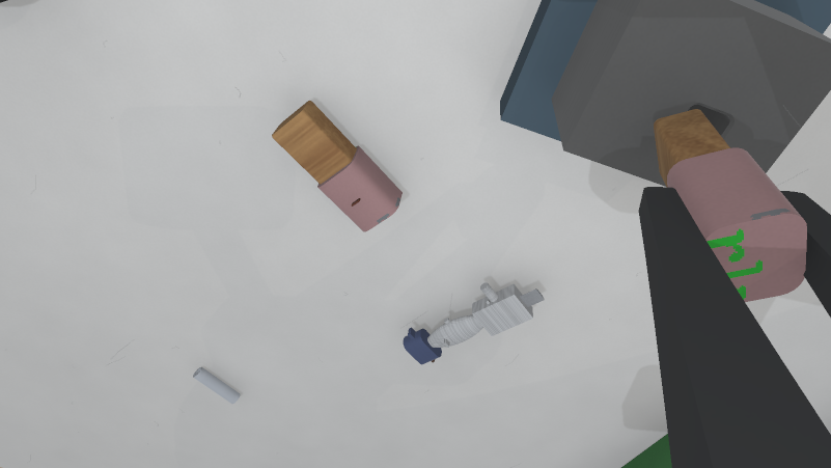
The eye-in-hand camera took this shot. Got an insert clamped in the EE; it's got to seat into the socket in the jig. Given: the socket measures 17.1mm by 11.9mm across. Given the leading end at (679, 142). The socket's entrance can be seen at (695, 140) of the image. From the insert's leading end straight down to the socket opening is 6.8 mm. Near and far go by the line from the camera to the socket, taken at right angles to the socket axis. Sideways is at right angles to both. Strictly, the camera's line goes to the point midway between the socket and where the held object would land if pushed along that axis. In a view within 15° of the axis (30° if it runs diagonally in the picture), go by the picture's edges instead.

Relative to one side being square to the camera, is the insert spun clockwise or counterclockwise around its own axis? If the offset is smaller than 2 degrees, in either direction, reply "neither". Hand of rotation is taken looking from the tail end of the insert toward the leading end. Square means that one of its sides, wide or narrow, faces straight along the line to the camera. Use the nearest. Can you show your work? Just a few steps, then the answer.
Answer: Across its leading end, its midline runs from (656, 148) to (702, 136)
Square to the camera, that would run from (659, 154) to (700, 130)
So it's rolled about 21° clockwise
Answer: Clockwise
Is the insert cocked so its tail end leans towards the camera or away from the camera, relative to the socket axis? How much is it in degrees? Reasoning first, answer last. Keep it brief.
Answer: Leading end at (679, 142)
30 mm back along its center line: (719, 206)
If it were straight, that would be at (719, 206)
The difference has a component of 0.6 px towards the camera
At about 3.84 px/mm, that's 0.6 / 3.84 = 0.2 mm
Its tail end leans asin(0.2 / 30) = 0° that way
Answer: 0 degrees
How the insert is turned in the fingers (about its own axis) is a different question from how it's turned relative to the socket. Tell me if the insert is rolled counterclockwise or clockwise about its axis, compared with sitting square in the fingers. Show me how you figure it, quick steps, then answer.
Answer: Across its leading end, its midline runs from (656, 148) to (702, 136)
Square in the fingers, that would run from (657, 141) to (701, 143)
So it's rolled about 19° counterclockwise
Answer: Counterclockwise
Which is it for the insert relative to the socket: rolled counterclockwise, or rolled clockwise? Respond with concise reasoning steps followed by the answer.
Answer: Across its leading end, its midline runs from (656, 148) to (702, 136)
Matched to the socket, that would run from (660, 135) to (698, 149)
So it's rolled about 37° counterclockwise
Answer: Counterclockwise
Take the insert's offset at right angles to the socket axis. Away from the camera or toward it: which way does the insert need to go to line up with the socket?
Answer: away
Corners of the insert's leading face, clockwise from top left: (653, 120), (699, 107), (704, 164), (660, 174)
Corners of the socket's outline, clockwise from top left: (694, 103), (734, 119), (696, 173), (658, 159)
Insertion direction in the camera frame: [0.04, -0.58, 0.81]
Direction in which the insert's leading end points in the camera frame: [0.04, -0.58, 0.82]
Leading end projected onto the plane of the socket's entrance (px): (672, 131)
